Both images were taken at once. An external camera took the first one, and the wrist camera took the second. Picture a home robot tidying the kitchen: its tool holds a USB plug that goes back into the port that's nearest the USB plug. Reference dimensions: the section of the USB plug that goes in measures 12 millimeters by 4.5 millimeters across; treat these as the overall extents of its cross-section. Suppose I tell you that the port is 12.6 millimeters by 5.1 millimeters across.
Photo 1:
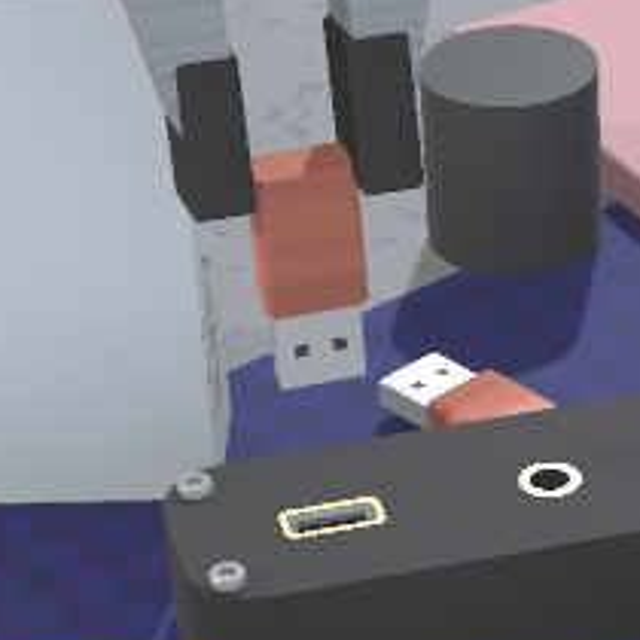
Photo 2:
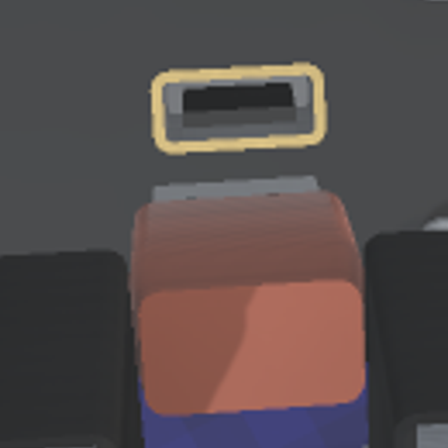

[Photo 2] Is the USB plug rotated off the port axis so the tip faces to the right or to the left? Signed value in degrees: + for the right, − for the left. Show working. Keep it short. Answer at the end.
Tip at (236, 209)
30 mm back along its center line: (251, 335)
If it were straight, that would be at (242, 332)
The difference has a component of 9.0 px to the right
At about 16.82 px/mm, that's 9.0 / 16.82 = 0.5 mm
Its rear end leans asin(0.5 / 30) = 1° that way, so its tip points to the left
So: -1
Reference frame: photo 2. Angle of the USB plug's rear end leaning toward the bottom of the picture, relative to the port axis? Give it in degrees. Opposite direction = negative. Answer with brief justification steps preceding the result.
Tip at (236, 209)
30 mm back along its center line: (251, 335)
If it were straight, that would be at (242, 332)
The difference has a component of 3.8 px toward the bottom of the picture
At about 16.02 px/mm, that's 3.8 / 16.02 = 0.2 mm
Its rear end leans asin(0.2 / 30) = 0° that way
So: 0
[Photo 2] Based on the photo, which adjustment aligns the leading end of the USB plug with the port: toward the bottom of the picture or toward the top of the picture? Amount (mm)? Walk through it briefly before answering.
Tip at (236, 209), port at (238, 108)
Gap along the axis ≈ 21.0 mm
Pushed straight in, it lands at (233, 149)
Its miss has a component of 40.6 px toward the bottom of the picture
Scale that way ≈ 11.66 px/mm
Offset = 40.6 / 11.66 = 3.5 mm
So: Up, 3.5 mm
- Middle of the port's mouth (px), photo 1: (332, 517)
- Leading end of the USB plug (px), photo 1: (321, 375)
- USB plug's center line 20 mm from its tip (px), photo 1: (307, 245)
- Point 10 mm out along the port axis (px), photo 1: (327, 457)
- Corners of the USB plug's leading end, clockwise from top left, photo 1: (275, 375), (359, 359), (367, 375), (281, 391)
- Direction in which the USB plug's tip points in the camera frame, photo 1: [0.05, 0.76, 0.65]
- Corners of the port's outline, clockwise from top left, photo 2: (161, 82), (312, 74), (315, 134), (165, 142)
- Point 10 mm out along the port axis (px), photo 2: (240, 133)
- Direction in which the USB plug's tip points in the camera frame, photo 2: [-0.09, -0.27, 0.96]
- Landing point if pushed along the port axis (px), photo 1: (331, 503)
